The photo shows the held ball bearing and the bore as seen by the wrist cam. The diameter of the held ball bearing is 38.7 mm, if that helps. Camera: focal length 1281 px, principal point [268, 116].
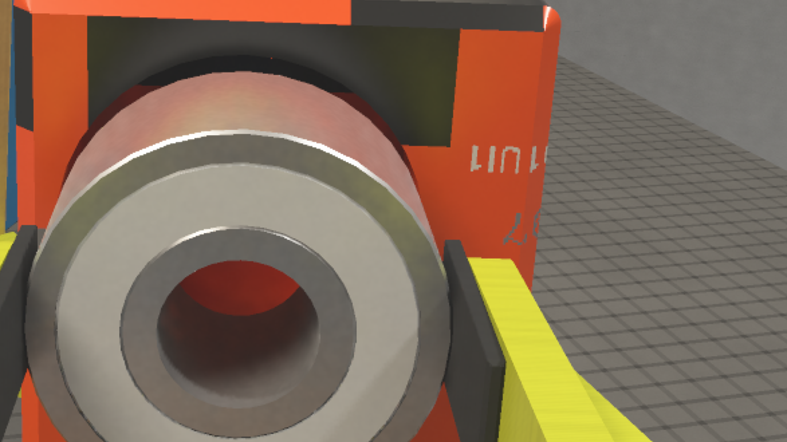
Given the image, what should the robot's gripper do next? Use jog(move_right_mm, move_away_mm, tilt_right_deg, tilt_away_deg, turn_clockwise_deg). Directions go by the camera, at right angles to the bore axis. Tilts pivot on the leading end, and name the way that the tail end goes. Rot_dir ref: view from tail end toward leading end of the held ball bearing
jog(-0.1, 0.1, 0, 0, 0)

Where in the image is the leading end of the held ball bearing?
[240, 251]

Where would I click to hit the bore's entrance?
[239, 232]

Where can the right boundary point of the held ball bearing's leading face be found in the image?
[425, 257]

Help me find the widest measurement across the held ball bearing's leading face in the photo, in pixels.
372 px

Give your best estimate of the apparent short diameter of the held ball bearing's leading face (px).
342 px

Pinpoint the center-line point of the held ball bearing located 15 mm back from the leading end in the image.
[238, 315]

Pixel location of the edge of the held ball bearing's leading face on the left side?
[53, 245]

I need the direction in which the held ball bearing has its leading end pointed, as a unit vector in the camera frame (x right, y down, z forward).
[-0.01, -0.30, 0.95]

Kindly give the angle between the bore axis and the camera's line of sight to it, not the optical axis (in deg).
22.7°

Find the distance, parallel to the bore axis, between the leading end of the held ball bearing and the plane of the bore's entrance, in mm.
5.2 mm

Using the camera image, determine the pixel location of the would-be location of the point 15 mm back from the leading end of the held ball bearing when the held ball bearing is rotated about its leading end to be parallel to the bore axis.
[237, 316]

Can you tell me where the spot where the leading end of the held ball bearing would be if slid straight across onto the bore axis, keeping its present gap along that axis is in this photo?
[239, 252]

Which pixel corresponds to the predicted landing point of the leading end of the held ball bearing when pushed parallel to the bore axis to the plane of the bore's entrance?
[240, 231]
